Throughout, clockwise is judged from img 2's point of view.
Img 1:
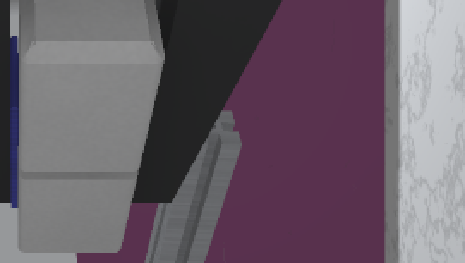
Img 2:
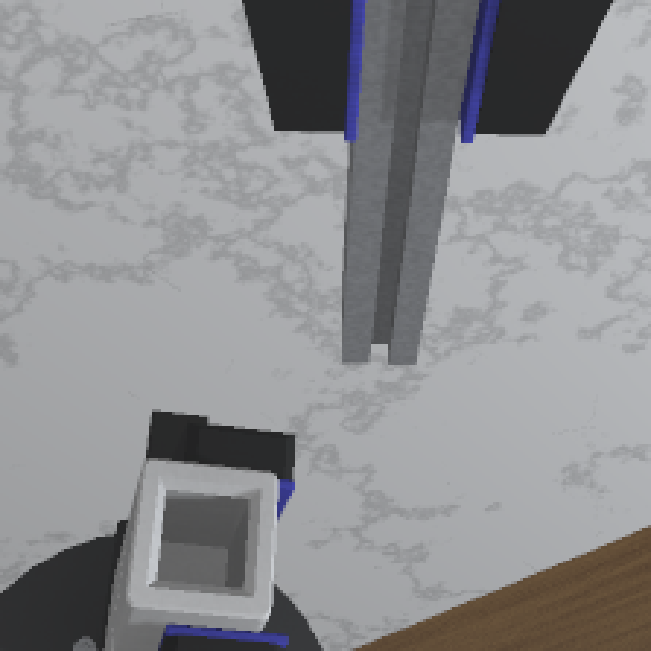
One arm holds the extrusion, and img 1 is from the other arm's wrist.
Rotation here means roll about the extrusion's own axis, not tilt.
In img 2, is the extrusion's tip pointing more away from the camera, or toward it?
Away
